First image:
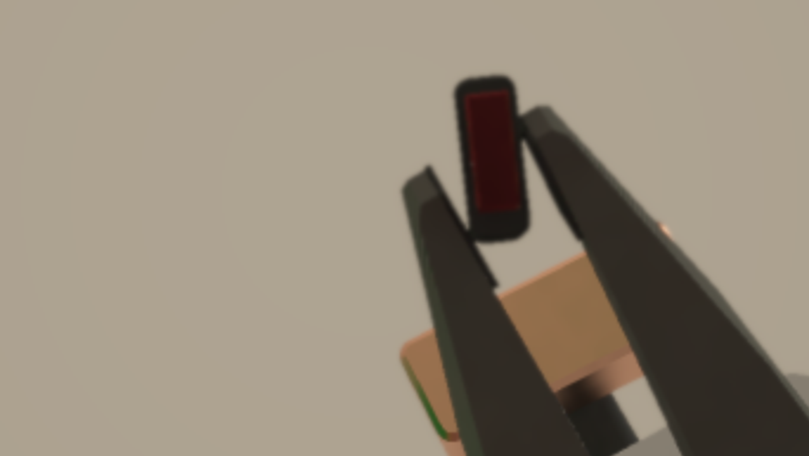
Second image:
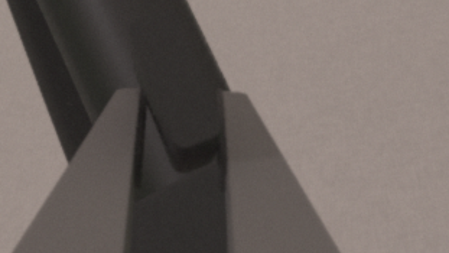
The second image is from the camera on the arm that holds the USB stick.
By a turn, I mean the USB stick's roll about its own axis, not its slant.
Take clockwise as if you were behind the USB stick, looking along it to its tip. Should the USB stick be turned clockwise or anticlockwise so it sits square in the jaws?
Clockwise
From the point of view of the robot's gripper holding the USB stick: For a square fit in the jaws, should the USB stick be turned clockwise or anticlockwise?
Clockwise
